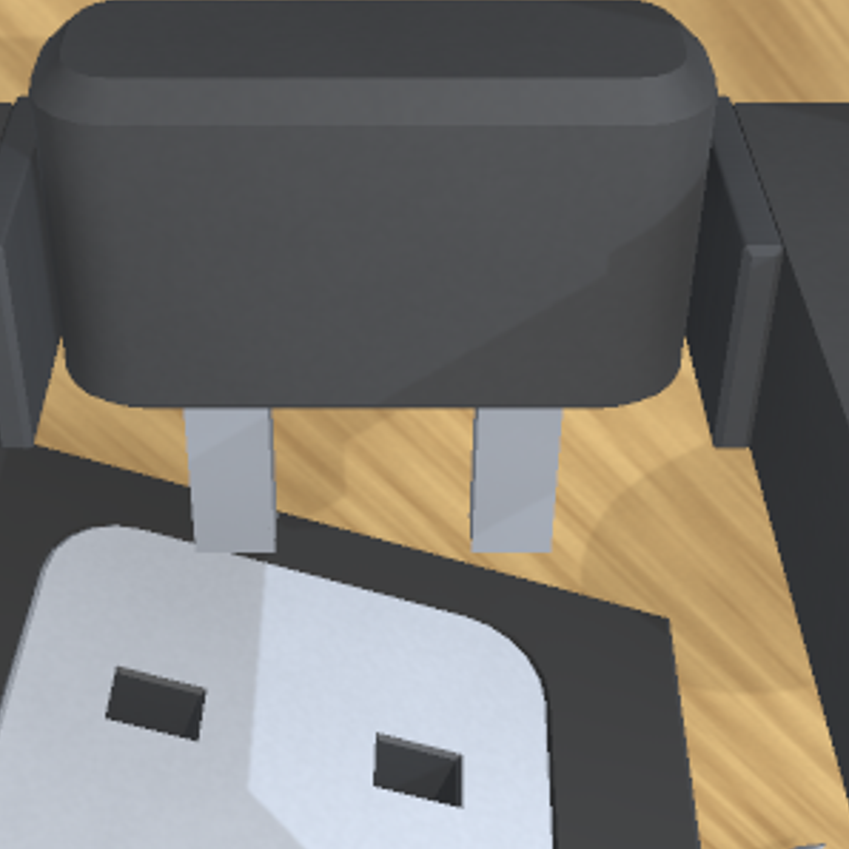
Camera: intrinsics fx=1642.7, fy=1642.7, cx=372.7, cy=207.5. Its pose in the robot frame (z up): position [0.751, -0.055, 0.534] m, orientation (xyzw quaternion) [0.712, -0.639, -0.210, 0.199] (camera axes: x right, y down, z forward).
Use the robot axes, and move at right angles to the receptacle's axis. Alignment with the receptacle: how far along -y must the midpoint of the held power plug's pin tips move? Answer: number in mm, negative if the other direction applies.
-2
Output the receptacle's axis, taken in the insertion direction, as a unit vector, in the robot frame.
[-0.97, 0.23, 0.00]
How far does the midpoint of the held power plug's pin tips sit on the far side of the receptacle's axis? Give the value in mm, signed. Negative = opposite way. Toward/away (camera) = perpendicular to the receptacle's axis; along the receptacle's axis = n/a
10
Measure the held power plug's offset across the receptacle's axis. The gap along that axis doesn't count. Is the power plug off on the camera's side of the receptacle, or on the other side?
the other side
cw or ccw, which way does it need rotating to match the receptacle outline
cw
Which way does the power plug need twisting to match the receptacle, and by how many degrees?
Clockwise, 3°
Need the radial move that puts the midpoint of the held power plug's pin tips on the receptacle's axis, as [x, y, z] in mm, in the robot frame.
[0.5, 2.0, 9.9]
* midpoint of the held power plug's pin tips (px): (373, 538)
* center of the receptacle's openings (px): (289, 736)
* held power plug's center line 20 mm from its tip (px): (373, 345)
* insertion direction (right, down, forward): [-0.32, 0.78, 0.54]
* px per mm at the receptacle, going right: 12.5
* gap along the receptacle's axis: 14 mm
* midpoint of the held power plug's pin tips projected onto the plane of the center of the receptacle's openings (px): (321, 647)
